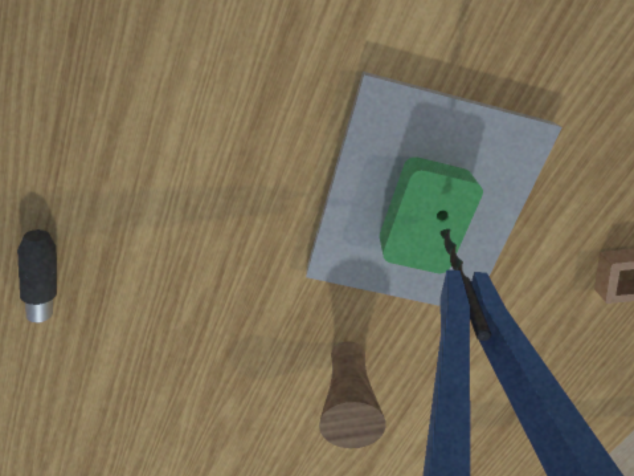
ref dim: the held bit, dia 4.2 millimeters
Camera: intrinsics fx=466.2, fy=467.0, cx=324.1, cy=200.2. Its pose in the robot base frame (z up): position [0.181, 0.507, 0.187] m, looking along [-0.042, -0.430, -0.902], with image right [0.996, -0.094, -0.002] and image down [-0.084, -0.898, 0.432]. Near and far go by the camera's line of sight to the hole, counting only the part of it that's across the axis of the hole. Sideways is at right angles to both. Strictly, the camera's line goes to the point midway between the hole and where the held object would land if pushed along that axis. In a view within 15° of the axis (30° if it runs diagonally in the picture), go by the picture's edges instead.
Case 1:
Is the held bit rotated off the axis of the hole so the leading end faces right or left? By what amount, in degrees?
3 deg right
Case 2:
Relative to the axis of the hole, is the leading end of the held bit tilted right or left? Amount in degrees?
3 deg right
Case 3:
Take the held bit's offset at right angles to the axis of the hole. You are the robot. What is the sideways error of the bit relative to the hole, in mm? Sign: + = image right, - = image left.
-2 mm
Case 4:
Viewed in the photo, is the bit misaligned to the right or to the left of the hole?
Left
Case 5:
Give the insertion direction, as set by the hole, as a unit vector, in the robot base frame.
[0.00, 0.00, -1.00]
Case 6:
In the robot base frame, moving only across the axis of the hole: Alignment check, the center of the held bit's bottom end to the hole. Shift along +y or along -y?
+y
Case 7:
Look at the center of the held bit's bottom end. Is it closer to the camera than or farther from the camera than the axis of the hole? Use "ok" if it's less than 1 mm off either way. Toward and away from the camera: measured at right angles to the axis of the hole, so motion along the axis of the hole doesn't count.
farther
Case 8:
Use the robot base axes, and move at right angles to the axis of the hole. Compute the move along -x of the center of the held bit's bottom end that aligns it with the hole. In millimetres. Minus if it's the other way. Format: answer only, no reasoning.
-1
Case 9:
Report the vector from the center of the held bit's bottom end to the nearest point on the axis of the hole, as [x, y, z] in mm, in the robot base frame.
[1.0, 2.0, 0.0]
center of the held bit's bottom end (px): (445, 231)
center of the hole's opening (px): (442, 216)
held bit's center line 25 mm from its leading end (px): (459, 269)
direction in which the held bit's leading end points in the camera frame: [0.04, -0.46, 0.89]
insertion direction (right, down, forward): [0.00, -0.43, 0.90]
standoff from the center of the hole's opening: 9 mm
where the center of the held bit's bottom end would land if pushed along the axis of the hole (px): (440, 220)
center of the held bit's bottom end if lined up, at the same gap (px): (447, 226)
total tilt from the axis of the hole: 3 deg
